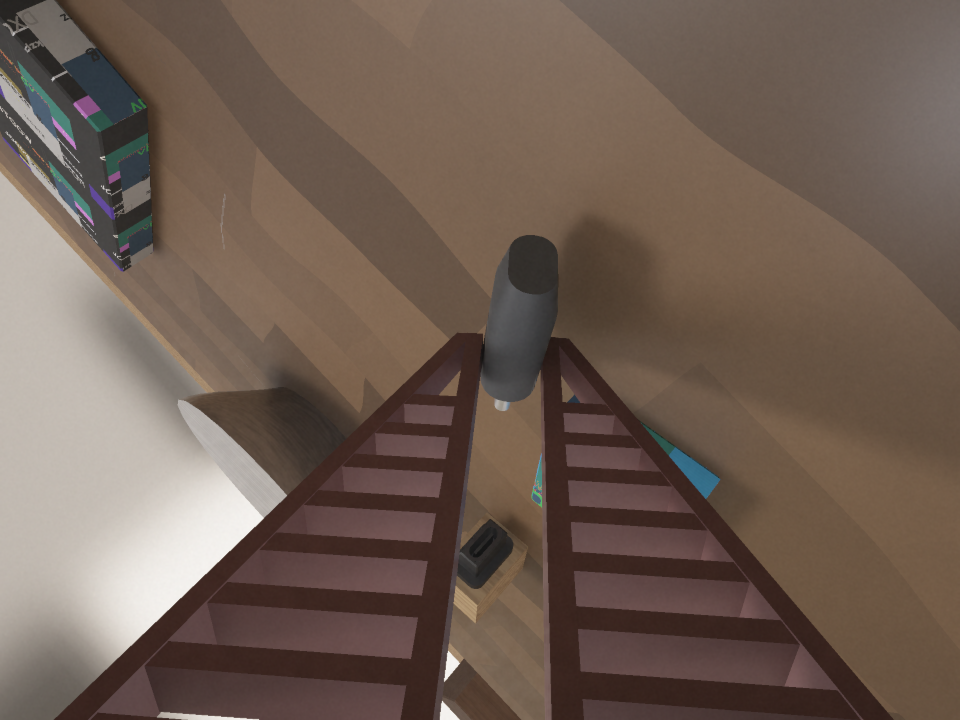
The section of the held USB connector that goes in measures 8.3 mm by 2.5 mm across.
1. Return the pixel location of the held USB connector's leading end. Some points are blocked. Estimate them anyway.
(503, 388)
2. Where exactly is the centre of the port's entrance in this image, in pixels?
(483, 542)
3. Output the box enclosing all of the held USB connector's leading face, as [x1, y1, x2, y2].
[494, 366, 511, 411]
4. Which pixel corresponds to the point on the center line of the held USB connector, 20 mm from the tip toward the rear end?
(520, 318)
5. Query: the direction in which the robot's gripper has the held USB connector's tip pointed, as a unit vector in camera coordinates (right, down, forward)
[-0.09, 0.52, 0.85]
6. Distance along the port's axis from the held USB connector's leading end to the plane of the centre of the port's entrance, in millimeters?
71 mm
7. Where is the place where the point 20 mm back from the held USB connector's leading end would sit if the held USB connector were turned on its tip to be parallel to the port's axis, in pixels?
(511, 311)
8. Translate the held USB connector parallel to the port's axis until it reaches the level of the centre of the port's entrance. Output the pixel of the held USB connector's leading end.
(486, 544)
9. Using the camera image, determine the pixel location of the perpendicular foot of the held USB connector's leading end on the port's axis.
(498, 385)
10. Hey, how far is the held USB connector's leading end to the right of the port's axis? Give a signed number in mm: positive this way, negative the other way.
1
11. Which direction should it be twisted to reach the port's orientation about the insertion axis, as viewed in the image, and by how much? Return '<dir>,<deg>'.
clockwise,37
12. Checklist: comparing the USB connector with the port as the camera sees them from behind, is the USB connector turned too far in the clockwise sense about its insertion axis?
No
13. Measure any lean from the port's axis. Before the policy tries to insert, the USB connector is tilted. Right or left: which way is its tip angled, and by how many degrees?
Left, 4 degrees
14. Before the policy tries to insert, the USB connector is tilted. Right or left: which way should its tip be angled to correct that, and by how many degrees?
Right, 4 degrees
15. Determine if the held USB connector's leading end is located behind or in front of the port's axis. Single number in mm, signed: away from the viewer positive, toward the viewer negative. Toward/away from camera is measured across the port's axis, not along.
0
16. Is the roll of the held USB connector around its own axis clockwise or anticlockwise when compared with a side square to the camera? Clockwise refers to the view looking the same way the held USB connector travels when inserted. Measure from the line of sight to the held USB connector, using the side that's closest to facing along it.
anticlockwise
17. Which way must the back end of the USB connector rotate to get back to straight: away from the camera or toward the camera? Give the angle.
Away from the camera, 3°
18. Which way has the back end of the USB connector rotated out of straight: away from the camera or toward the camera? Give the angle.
Toward the camera, 3°
